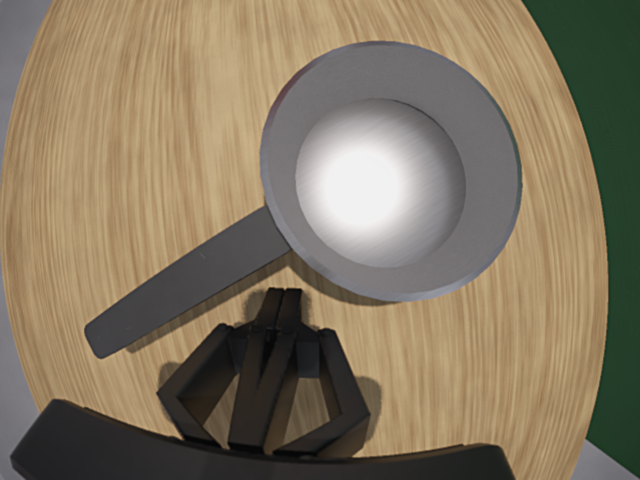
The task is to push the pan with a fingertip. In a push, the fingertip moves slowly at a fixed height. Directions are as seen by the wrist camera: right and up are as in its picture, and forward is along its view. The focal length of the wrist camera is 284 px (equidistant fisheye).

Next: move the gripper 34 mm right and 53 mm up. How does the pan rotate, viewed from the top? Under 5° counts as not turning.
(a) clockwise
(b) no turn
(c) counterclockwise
b

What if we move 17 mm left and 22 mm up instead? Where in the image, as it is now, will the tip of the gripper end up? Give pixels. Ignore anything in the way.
(253, 265)
